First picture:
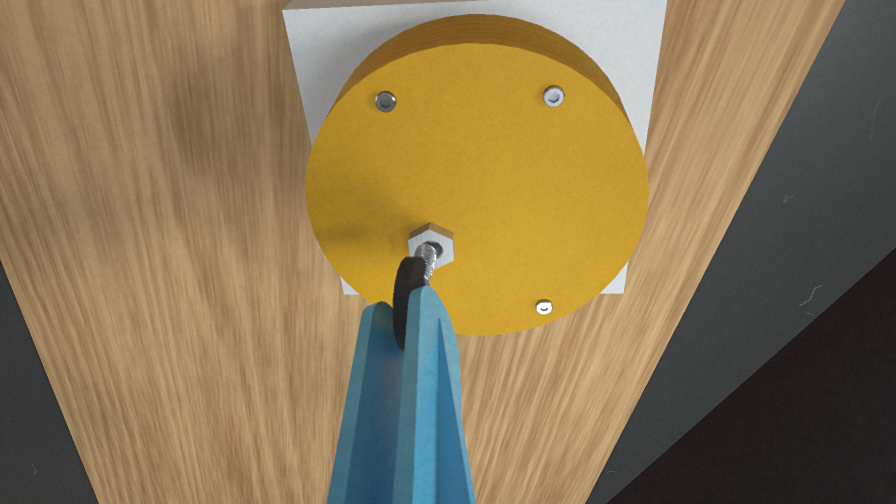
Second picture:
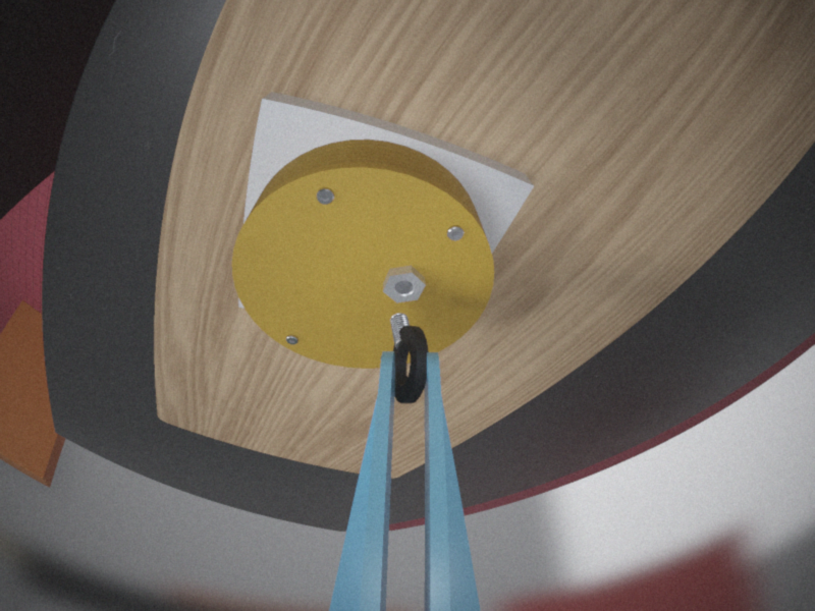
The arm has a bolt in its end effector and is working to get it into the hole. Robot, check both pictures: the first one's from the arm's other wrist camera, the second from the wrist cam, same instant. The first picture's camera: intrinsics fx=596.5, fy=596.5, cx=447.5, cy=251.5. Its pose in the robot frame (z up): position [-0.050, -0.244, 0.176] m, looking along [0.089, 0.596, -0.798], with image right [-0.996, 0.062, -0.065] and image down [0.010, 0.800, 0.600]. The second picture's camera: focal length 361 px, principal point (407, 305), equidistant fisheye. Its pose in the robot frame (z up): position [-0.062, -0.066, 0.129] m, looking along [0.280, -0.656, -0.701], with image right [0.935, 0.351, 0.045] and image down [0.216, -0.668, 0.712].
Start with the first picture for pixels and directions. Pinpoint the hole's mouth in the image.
(431, 250)
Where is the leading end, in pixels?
(426, 252)
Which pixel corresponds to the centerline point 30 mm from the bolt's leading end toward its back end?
(403, 337)
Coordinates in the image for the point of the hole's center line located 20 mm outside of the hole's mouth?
(424, 296)
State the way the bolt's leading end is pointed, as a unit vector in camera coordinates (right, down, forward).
[0.15, -0.66, 0.74]
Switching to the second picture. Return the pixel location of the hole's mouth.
(404, 288)
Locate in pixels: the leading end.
(399, 319)
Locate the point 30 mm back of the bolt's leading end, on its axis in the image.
(414, 394)
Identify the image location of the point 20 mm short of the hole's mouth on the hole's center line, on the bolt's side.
(406, 333)
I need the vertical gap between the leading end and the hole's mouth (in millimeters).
9 mm
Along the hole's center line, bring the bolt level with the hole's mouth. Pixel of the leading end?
(398, 300)
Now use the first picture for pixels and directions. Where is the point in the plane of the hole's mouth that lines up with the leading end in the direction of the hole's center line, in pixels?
(429, 233)
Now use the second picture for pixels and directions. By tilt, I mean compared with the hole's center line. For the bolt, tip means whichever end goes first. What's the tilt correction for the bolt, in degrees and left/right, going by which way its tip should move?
6° right
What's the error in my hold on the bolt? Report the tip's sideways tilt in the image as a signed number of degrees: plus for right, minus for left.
-6°
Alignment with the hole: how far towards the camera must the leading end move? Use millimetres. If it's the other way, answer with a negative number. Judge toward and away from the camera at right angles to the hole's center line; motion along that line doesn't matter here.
+6
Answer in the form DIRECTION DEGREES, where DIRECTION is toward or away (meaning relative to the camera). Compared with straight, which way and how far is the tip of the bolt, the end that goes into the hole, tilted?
away 2
